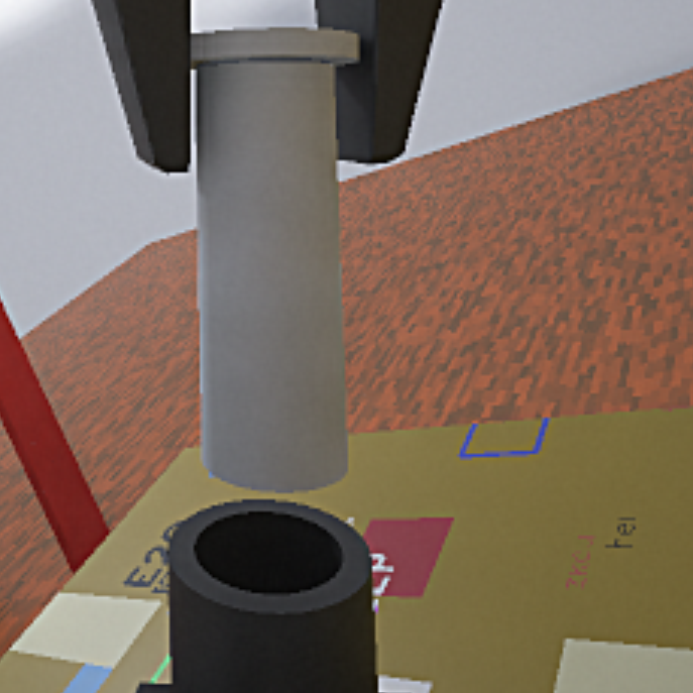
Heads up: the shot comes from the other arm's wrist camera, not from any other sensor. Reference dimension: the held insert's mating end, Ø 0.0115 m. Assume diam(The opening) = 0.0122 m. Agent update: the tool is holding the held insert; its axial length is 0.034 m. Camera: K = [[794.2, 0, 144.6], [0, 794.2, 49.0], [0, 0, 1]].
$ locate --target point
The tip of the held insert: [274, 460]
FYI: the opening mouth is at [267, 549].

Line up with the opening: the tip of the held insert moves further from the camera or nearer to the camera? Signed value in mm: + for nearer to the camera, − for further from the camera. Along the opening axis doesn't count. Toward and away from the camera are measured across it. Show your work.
Tip at [274, 460], opening at [267, 549]
Gap along the axis ≈ 8.3 mm
Pushed straight in, it lands at [278, 569]
Its miss has a component of 19.5 px nearer to the camera
Scale that way ≈ 7.07 px/mm
Offset = 19.5 / 7.07 = 2.8 mm
Final answer: -2.8
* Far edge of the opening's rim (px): [266, 511]
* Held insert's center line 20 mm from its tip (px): [267, 205]
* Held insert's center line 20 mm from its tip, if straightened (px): [264, 206]
